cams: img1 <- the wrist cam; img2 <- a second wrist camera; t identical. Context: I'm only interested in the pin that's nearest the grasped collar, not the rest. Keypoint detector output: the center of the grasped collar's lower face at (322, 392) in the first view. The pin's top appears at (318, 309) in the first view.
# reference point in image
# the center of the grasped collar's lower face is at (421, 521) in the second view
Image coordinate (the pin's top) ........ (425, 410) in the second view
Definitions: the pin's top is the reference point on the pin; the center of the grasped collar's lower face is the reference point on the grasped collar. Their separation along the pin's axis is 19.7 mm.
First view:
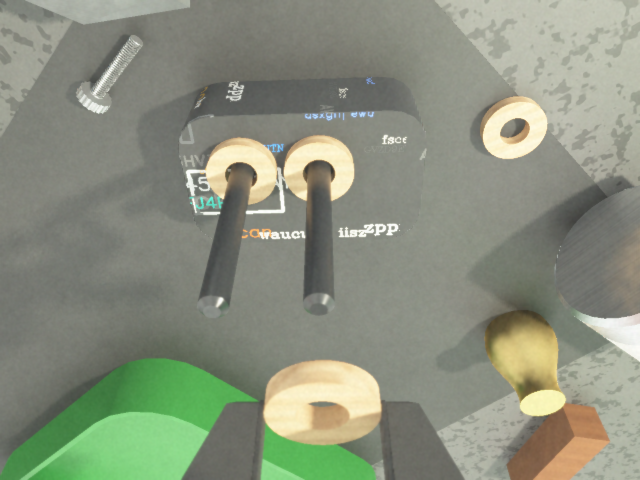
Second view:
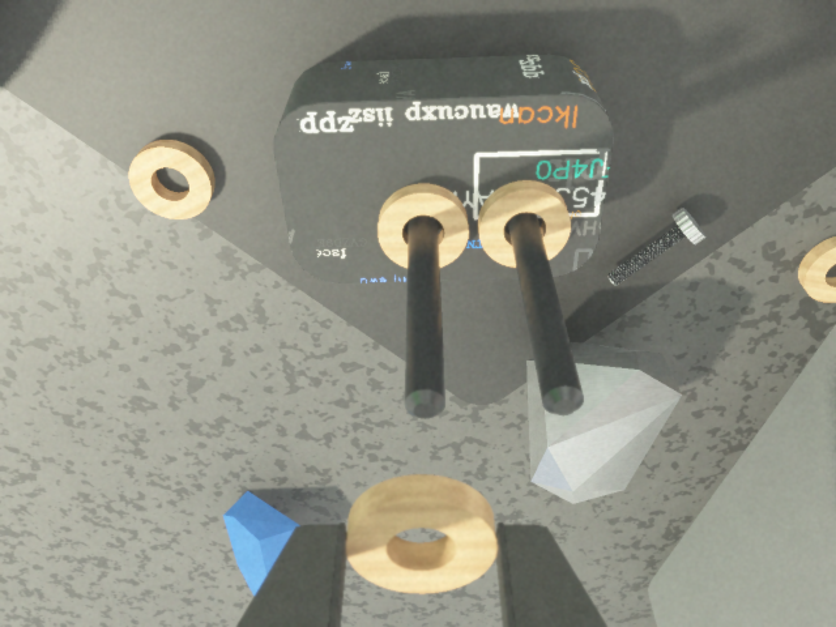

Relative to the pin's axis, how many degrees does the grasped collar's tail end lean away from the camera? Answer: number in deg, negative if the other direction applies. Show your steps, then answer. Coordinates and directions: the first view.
If it were straight, the grasped collar would be seen about 55° from end-on
It's seen about 58° from end-on
Its tail end leans 58 - 55 = 3° further from the camera, so its leading end points nearer to the camera
So: 3

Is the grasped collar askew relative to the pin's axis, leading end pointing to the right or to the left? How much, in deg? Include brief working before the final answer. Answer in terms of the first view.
Leading end at (322, 392)
10 mm back along its center line: (322, 448)
If it were straight, that would be at (322, 447)
The difference has a component of 0.0 px to the left
At about 6.39 px/mm, that's 0.0 / 6.39 = 0.0 mm
Its tail end leans asin(0.0 / 10) = 0° that way
So: 0 degrees

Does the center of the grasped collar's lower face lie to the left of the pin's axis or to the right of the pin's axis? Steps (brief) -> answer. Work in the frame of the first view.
Leading end at (322, 392), pin at (318, 309)
Gap along the axis ≈ 19.7 mm
Pushed straight on, it lands at (322, 308)
Its miss has a component of 3.4 px to the right
Scale that way ≈ 5.0 px/mm
Offset = 3.4 / 5.0 = 0.7 mm
So: right
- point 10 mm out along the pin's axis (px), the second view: (425, 462)
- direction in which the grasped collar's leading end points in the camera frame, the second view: [0.00, -0.59, 0.81]
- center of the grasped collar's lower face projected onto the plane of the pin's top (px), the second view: (420, 412)
